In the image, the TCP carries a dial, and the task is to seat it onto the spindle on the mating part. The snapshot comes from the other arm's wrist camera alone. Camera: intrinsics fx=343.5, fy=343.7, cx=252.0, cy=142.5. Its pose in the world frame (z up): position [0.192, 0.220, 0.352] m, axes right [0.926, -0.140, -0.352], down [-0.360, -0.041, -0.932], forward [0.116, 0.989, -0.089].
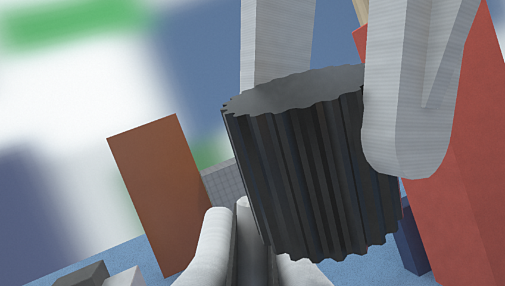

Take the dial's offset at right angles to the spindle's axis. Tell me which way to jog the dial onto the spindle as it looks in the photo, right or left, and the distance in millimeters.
Left, 13.8 millimeters

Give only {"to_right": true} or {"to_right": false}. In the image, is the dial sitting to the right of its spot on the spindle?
{"to_right": true}
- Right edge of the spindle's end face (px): (264, 199)

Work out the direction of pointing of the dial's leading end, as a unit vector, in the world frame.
[-0.05, 0.25, -0.97]
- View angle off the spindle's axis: 73 deg
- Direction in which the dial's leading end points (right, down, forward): [0.26, 0.91, 0.33]
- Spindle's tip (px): (252, 198)
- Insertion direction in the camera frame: [0.00, 0.99, 0.14]
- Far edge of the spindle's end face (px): (253, 195)

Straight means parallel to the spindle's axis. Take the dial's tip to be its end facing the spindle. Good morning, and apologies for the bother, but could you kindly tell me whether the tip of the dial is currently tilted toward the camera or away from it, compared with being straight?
Away

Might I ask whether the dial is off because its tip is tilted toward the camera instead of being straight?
No

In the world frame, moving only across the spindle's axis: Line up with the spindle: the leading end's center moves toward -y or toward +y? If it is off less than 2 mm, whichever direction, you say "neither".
+y

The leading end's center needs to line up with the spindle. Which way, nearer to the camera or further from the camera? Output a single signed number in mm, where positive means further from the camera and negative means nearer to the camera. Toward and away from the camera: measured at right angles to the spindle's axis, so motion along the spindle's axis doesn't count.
+24.0
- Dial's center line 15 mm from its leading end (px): (306, 125)

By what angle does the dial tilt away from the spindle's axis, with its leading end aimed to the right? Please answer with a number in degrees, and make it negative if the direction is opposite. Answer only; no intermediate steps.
+14

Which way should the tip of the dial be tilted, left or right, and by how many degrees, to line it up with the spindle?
Left, 14 degrees

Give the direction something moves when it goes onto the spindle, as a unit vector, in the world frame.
[-0.34, 0.10, -0.94]
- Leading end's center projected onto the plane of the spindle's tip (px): (325, 247)
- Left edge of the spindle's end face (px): (240, 198)
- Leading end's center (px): (326, 213)
